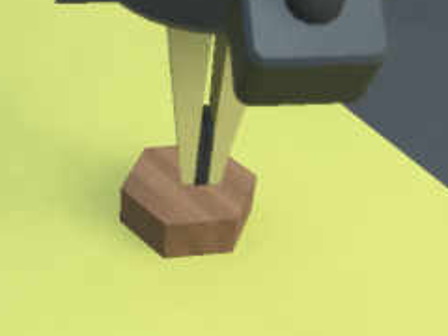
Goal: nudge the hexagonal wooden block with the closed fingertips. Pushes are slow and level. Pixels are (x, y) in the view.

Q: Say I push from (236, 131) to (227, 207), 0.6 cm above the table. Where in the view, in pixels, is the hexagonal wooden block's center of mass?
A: (187, 198)

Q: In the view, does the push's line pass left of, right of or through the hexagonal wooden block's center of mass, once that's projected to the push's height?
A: Right of it

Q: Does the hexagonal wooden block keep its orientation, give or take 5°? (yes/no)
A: no
